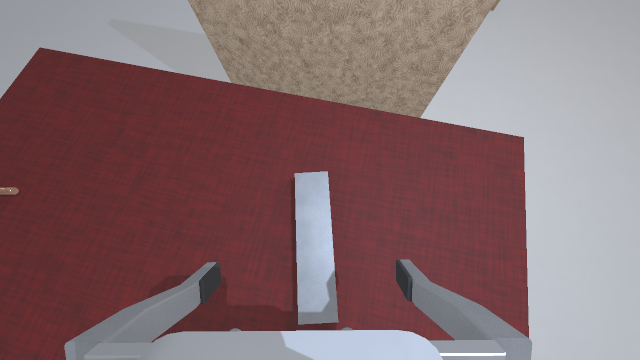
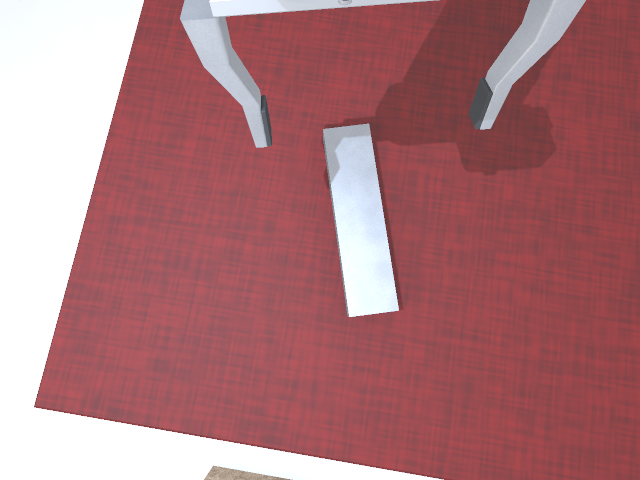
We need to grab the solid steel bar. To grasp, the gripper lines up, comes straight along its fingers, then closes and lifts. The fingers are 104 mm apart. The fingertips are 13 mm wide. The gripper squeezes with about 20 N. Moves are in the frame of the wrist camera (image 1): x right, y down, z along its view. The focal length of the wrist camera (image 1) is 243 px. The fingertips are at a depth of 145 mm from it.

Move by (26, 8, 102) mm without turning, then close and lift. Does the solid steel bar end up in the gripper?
Yes
